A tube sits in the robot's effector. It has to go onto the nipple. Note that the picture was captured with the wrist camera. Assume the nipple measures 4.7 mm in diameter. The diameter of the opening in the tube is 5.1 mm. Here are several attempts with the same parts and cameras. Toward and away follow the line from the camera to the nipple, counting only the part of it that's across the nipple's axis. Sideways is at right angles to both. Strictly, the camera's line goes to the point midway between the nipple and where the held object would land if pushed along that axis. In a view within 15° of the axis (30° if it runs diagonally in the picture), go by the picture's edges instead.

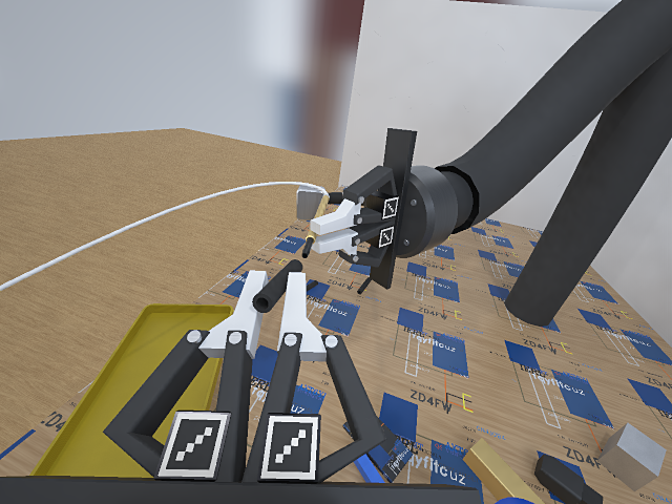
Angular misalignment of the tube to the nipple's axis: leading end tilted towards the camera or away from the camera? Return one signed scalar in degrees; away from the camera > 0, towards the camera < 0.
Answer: +8.5
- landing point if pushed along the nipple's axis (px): (299,256)

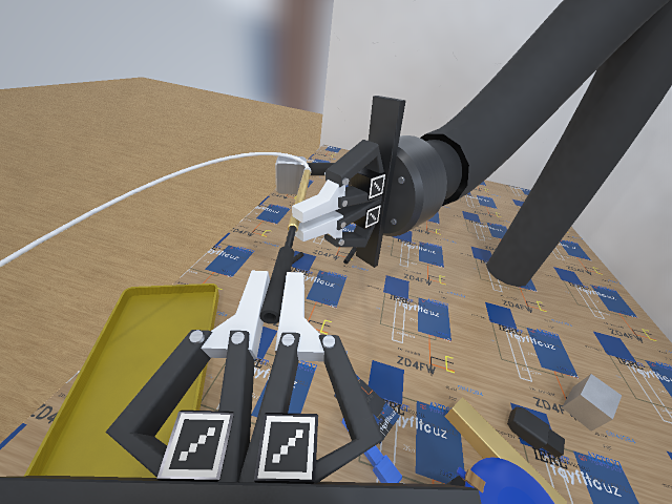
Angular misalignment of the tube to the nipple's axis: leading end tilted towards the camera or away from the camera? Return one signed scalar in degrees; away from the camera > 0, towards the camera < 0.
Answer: 0.0
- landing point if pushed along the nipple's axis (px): (287,249)

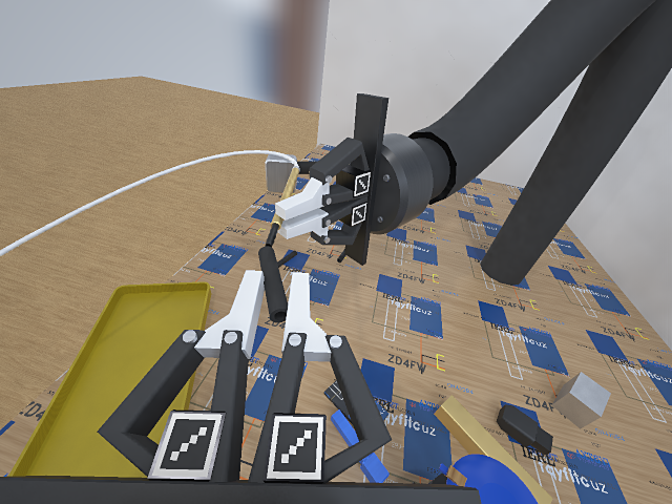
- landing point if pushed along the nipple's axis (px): (268,246)

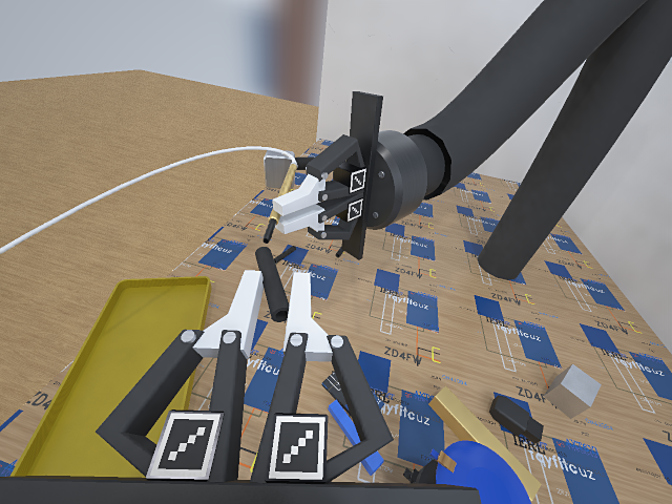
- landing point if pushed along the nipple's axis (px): (267,239)

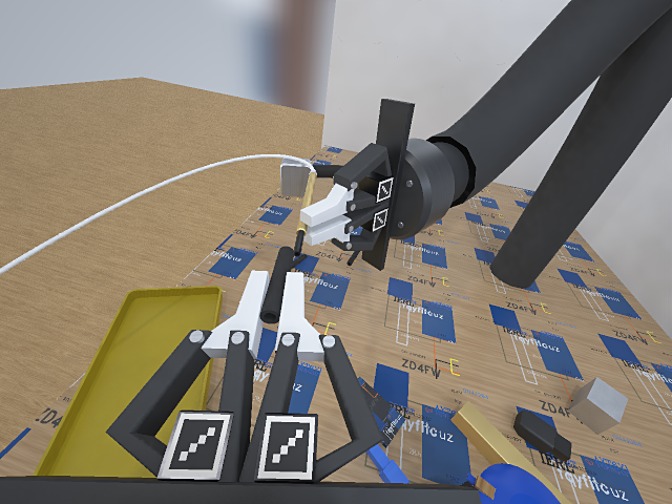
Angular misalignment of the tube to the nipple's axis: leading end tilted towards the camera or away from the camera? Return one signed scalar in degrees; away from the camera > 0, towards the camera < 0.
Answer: 0.0
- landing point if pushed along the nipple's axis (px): (286,251)

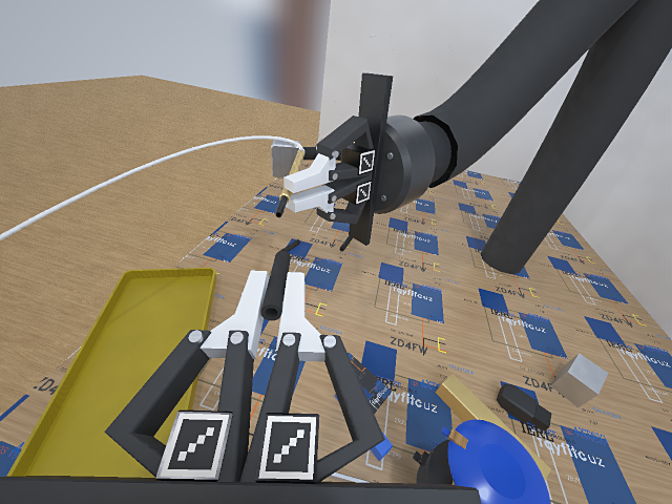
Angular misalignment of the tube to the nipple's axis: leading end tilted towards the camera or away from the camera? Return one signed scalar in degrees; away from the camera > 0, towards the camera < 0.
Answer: +8.2
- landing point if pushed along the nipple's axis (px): (288,236)

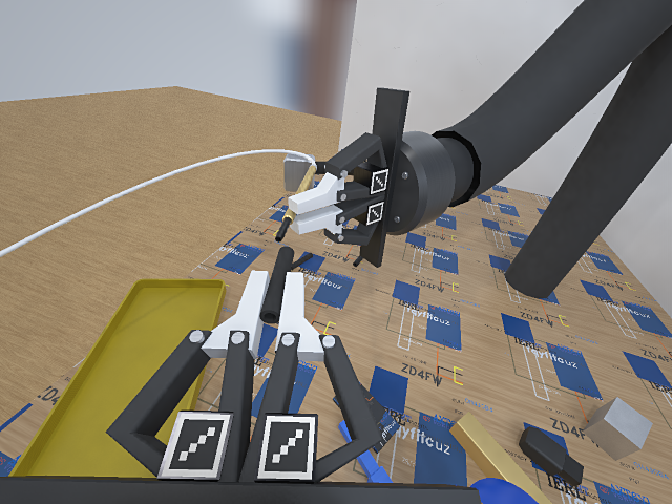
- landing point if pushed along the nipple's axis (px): (287,249)

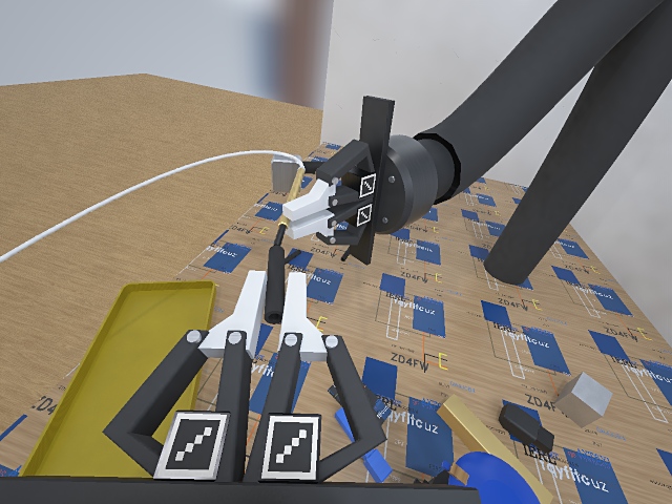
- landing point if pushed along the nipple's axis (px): (279,243)
